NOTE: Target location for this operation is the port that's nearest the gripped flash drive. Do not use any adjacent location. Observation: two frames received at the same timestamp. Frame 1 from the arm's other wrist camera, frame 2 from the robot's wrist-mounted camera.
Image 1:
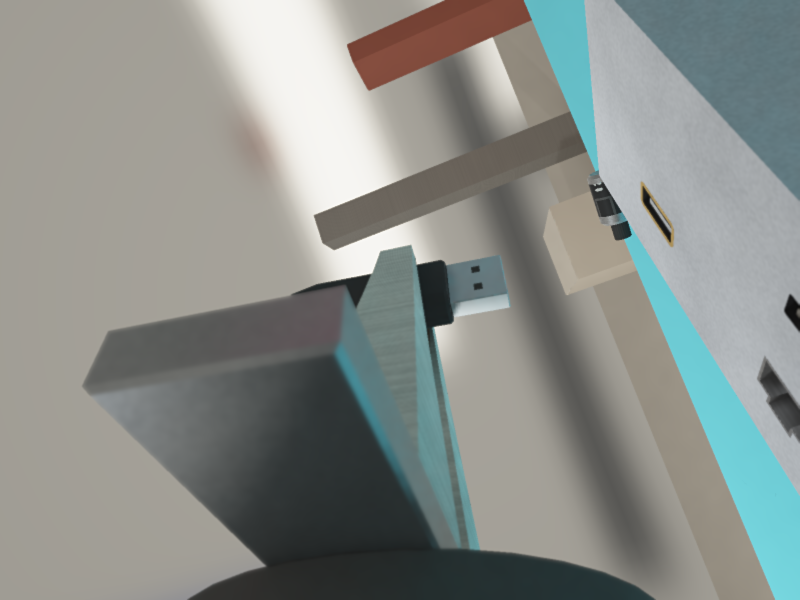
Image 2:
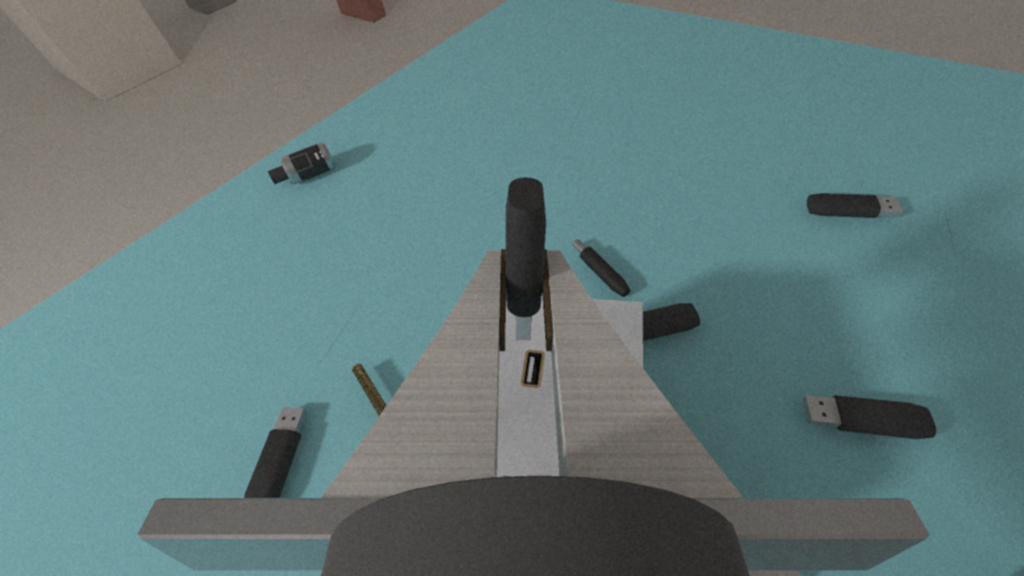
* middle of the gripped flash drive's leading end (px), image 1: (505, 280)
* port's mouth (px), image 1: (656, 213)
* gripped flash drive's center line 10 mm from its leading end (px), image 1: (458, 289)
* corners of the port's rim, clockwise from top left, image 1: (642, 184), (671, 227), (670, 244), (642, 201)
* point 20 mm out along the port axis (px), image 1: (560, 248)
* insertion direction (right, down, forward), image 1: [0.93, -0.34, -0.16]
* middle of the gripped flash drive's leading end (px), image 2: (522, 324)
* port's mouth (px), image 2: (532, 368)
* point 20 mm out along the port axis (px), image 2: (528, 339)
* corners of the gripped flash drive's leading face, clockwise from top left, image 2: (515, 309), (529, 309), (530, 340), (515, 340)
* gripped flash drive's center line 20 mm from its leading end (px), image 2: (524, 277)
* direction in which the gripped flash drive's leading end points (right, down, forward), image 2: [0.00, 0.72, 0.69]
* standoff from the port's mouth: 33.0 mm
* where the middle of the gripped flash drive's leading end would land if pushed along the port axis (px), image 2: (531, 375)
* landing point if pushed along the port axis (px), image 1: (662, 223)

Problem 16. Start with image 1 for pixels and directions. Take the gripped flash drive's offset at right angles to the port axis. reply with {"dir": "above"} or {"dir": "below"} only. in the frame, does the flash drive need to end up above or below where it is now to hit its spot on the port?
{"dir": "above"}

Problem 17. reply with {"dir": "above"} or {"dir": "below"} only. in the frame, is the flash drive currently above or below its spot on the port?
{"dir": "below"}

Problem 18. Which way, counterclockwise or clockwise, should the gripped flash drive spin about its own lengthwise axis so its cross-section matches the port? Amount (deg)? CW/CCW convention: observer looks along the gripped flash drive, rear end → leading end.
9.7° clockwise

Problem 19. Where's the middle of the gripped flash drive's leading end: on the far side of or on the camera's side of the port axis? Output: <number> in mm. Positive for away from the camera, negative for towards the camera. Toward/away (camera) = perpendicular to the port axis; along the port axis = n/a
-1.6

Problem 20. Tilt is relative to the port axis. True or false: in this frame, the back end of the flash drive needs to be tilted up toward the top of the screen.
False

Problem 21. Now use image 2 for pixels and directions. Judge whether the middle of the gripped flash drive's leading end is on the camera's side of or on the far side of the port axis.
camera's side

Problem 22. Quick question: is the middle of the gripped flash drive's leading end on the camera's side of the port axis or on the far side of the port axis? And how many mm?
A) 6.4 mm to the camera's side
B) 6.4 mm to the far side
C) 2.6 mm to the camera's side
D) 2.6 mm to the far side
C

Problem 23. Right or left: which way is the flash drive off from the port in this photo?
It's off to the left.

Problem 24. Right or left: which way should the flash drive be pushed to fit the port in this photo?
It should be pushed to the right.

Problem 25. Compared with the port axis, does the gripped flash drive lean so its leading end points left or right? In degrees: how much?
7.3° left

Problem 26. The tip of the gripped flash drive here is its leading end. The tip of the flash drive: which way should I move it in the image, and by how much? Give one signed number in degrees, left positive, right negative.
-7.3°
